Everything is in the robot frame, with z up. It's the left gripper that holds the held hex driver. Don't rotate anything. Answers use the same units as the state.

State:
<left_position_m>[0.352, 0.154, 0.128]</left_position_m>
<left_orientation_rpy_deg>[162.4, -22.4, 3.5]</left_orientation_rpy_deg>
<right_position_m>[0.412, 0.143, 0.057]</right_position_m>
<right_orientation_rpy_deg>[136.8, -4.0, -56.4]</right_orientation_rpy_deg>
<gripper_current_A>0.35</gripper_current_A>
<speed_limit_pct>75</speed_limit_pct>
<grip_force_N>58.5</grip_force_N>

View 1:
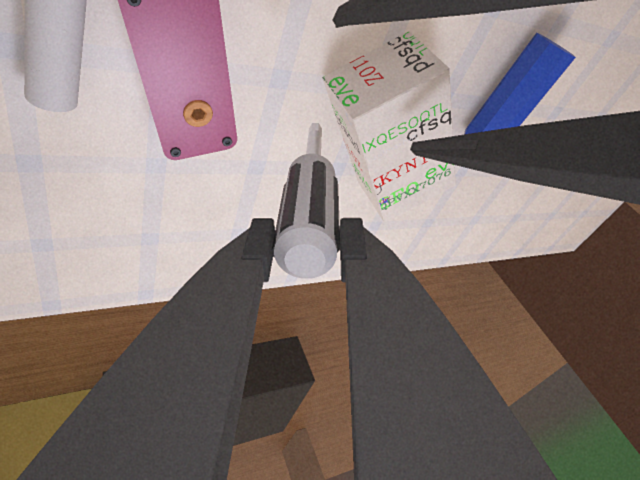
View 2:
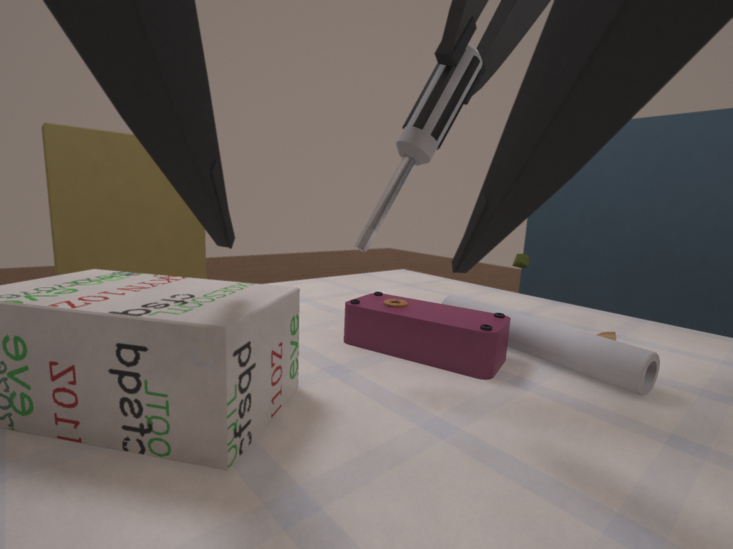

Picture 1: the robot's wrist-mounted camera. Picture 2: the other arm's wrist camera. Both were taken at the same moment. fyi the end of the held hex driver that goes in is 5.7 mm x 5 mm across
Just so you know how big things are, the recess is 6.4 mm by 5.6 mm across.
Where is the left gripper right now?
[0.352, 0.154, 0.128]

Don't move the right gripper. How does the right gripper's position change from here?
[0.000, 0.000, 0.000]
